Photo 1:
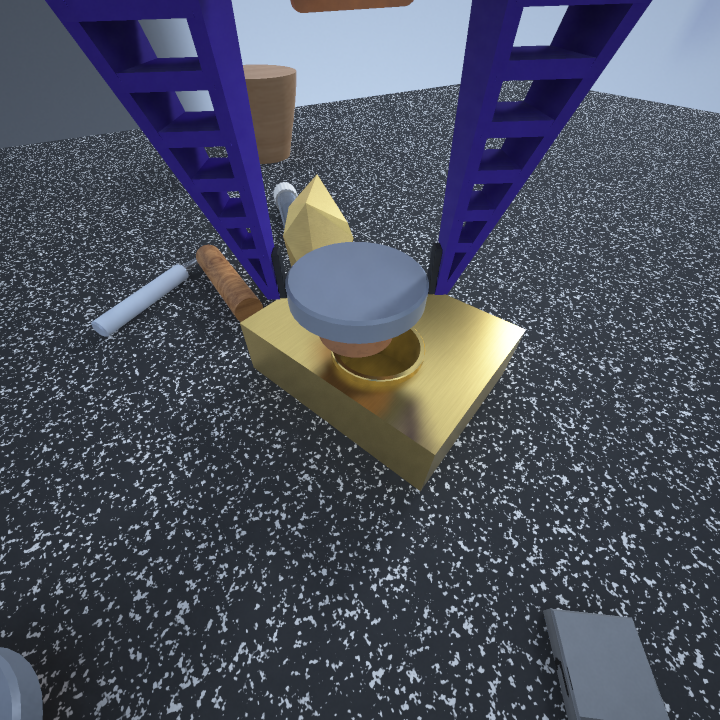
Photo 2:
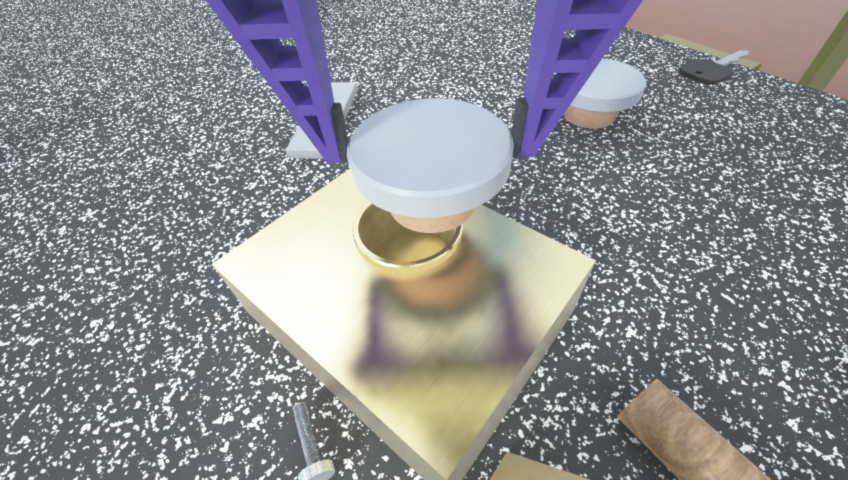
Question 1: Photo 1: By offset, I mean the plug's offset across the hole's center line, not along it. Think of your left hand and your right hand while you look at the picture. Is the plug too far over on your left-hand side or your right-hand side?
It's too far over on the left-hand side.
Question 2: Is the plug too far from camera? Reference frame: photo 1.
No
